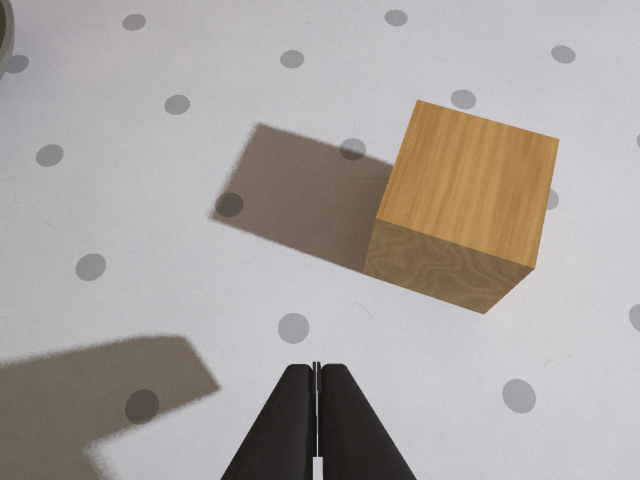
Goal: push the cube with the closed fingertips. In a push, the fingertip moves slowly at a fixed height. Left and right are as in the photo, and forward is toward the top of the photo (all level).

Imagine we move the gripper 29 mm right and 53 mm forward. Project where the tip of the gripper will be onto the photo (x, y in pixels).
[413, 207]

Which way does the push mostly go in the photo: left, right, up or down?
up

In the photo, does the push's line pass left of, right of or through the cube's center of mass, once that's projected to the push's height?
Left of it

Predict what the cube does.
It slides, and turns clockwise by about 15° (seen from above).

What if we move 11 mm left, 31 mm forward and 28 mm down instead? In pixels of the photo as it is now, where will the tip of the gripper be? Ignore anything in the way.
[285, 305]
